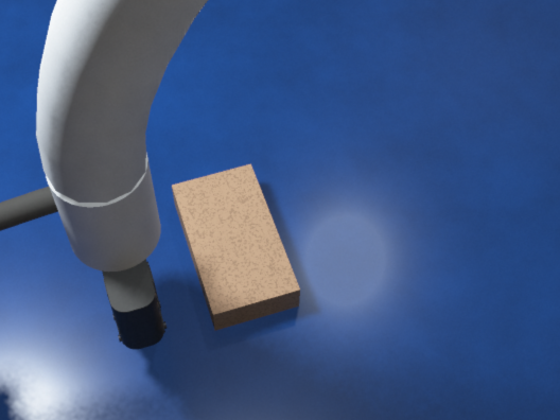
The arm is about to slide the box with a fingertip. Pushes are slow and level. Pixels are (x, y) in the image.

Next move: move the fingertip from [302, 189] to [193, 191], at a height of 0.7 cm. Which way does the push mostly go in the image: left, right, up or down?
left

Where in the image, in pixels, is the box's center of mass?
[233, 244]

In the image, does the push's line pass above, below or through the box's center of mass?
Above it

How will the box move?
It slides, and turns counterclockwise by about 45° (seen from above).
